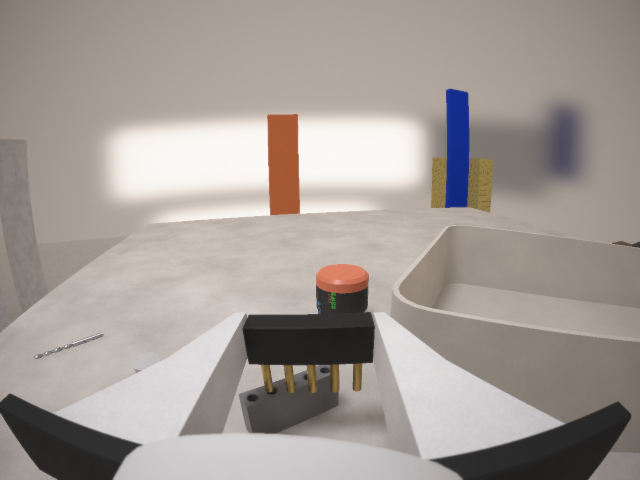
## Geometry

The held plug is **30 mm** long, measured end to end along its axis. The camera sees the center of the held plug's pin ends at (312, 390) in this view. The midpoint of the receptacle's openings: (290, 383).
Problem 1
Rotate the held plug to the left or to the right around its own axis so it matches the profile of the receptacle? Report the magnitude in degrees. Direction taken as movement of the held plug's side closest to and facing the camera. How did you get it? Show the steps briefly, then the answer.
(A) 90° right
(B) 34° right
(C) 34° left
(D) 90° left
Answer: Across its bottom, its midline runs from (265, 389) to (361, 388)
Matched to the receptacle, that would run from (269, 408) to (350, 372)
So it's rolled about 34° to the left
So: B
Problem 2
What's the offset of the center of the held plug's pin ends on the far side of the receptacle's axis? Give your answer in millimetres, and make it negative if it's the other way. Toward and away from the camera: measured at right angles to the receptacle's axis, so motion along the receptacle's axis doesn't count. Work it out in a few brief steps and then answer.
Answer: Bottom at (312, 390), receptacle at (290, 383)
Gap along the axis ≈ 2.0 mm
Pushed straight in, it lands at (313, 393)
Its miss has a component of 11.7 px nearer to the camera
Scale that way ≈ 1.7 px/mm
Offset = 11.7 / 1.7 = 6.9 mm
So: -6.9
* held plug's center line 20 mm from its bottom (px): (309, 346)
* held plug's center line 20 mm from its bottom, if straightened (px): (311, 345)
